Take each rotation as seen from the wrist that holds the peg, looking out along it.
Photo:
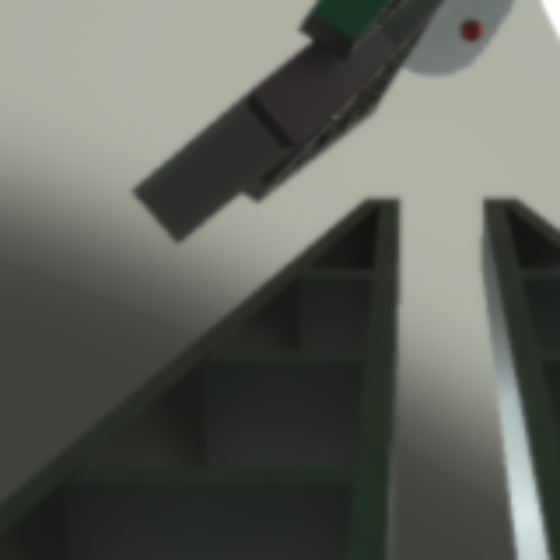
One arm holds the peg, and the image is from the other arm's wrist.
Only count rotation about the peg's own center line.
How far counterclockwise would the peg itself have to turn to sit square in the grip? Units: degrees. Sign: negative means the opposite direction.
-18

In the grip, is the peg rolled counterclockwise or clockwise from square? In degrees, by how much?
counterclockwise, 18 degrees
